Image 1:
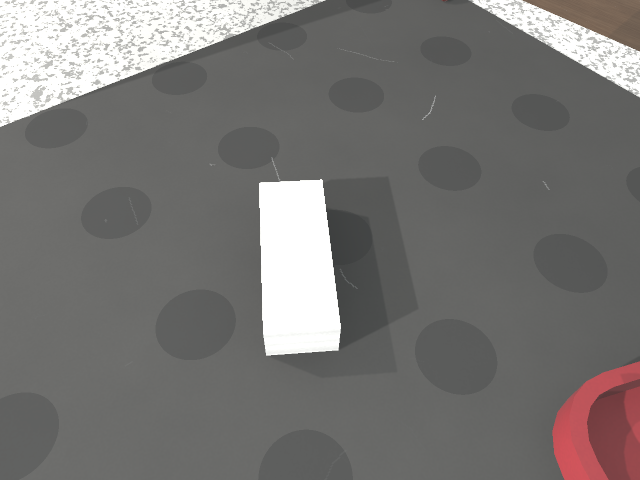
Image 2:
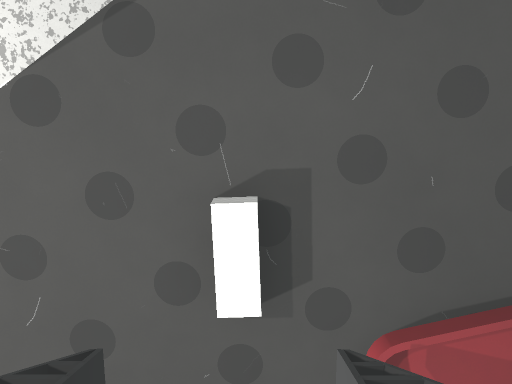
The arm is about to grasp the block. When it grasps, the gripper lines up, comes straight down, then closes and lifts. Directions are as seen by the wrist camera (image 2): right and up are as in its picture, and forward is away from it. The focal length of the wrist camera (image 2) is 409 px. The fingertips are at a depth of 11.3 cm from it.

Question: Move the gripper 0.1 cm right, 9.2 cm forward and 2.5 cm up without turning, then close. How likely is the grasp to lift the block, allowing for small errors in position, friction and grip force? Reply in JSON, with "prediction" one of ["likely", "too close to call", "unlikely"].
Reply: {"prediction": "likely"}
